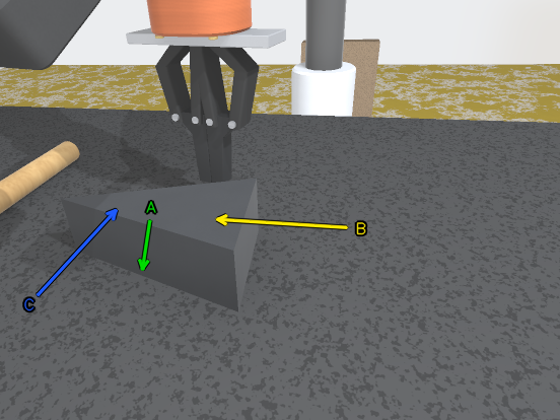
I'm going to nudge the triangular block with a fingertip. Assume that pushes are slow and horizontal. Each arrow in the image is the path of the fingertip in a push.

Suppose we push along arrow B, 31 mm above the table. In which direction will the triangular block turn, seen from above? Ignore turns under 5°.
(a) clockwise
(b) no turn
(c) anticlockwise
b
